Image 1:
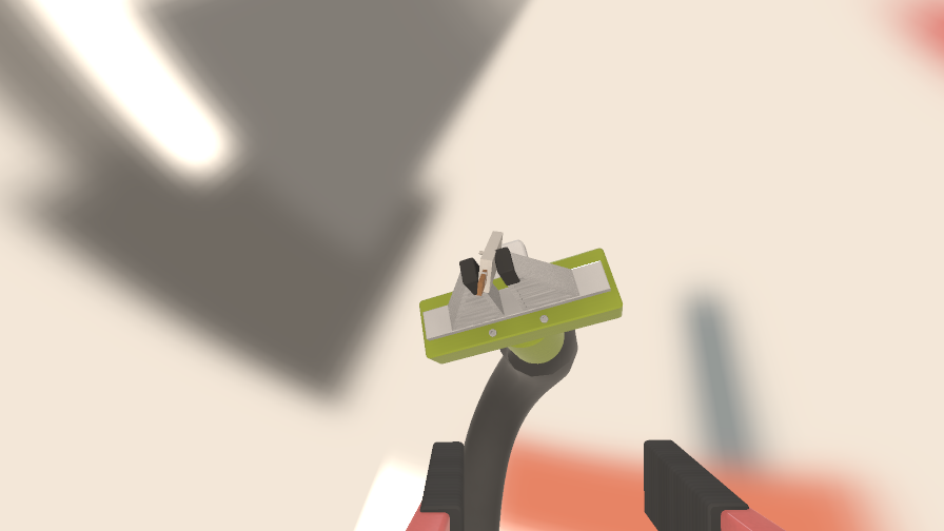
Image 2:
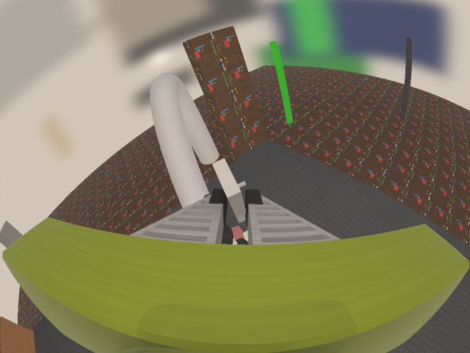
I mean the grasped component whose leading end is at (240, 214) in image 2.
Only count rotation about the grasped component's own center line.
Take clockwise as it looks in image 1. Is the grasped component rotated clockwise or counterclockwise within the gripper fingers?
Clockwise
